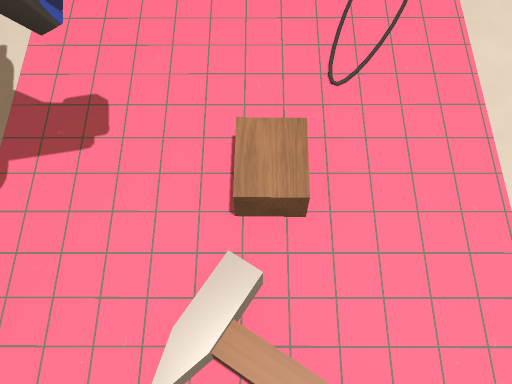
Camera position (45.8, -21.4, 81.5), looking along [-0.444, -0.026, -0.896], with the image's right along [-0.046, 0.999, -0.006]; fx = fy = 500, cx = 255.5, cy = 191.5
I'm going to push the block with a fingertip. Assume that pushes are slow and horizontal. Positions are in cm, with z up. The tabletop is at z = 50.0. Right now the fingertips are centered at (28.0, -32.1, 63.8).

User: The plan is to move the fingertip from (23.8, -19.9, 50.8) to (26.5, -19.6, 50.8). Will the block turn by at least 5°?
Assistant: Yes.
